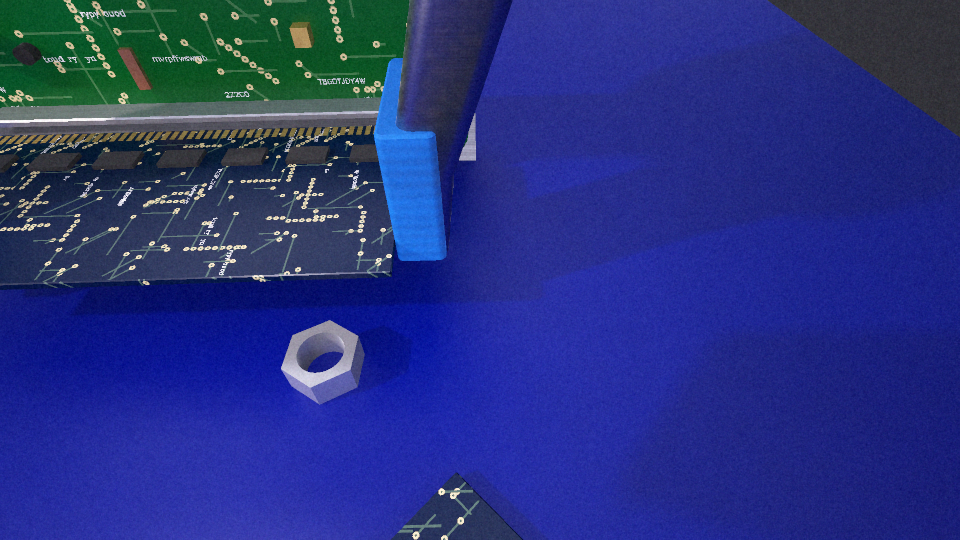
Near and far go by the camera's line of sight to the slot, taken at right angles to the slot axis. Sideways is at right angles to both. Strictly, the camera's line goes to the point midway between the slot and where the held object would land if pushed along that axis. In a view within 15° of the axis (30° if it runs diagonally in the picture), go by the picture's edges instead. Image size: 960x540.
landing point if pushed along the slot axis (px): [207, 126]
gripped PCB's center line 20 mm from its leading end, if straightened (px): [170, 183]
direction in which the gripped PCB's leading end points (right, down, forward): [-0.04, -0.74, 0.67]
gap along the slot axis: 2.7 mm
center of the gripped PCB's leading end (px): [203, 132]
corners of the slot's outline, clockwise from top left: [2, 127], [401, 117], [403, 126], [10, 136]
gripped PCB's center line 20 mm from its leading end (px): [170, 183]
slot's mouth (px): [205, 126]
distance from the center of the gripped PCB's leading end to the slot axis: 0.5 mm
